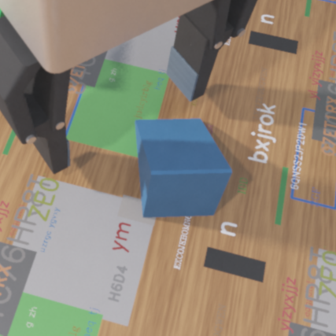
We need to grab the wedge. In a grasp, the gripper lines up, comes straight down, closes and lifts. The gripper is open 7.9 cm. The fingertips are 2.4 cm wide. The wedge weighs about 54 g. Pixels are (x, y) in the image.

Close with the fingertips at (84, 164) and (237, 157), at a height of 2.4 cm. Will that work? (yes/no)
yes
